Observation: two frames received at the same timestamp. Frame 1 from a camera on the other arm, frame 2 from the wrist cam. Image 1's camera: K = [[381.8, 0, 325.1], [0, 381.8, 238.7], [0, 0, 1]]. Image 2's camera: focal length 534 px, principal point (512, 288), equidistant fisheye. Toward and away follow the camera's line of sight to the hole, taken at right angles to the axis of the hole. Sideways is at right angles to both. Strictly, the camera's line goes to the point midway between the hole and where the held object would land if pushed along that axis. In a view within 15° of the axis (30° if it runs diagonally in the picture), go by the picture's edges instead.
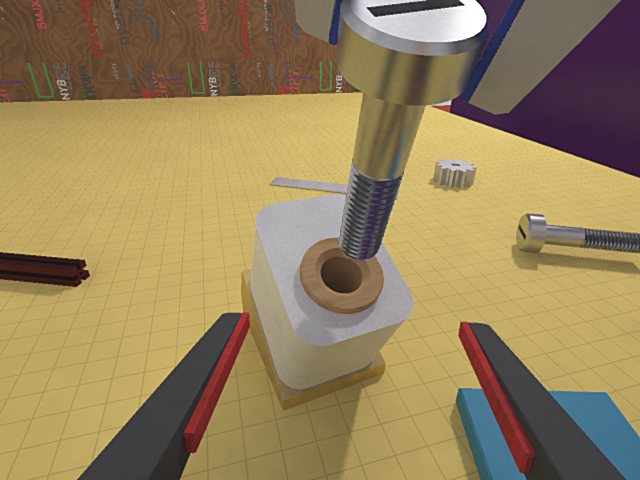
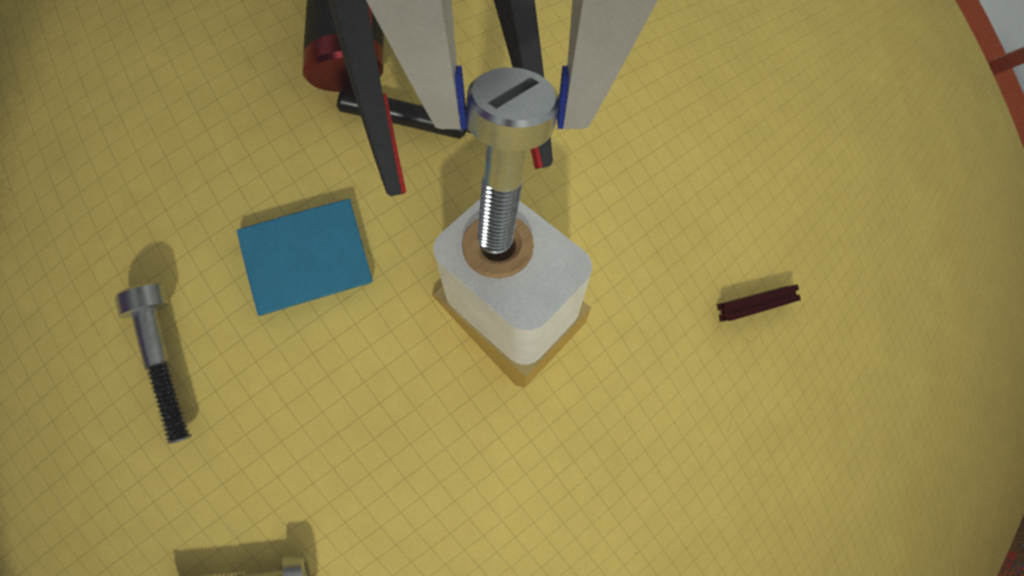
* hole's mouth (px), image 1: (343, 271)
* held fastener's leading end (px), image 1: (358, 244)
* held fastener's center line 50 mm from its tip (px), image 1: (397, 85)
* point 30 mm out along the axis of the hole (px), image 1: (372, 203)
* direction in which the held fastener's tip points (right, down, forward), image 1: [-0.07, 0.57, 0.82]
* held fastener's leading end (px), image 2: (494, 239)
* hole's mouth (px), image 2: (497, 242)
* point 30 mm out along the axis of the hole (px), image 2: (495, 194)
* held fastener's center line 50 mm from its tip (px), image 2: (509, 130)
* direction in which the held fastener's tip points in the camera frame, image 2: [-0.10, 0.49, 0.86]
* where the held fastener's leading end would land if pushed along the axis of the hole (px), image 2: (495, 252)
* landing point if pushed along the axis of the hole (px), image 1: (350, 262)
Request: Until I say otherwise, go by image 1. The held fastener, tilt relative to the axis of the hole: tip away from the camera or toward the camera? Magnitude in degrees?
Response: away, 5°
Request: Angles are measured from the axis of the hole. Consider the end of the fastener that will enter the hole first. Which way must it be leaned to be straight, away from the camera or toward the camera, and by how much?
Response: Toward the camera, 5°
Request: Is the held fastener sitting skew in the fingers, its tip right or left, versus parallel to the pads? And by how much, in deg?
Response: right, 6°
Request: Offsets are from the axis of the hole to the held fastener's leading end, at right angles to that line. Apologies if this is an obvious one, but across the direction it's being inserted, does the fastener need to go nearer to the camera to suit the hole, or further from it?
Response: nearer
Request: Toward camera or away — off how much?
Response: 4.0 mm away from the camera.
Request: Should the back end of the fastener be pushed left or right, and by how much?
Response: Right, 6°
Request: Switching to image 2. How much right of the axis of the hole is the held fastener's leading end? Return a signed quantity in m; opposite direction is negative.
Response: -0.0010
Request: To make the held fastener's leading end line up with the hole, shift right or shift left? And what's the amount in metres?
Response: right, 0.0010 m
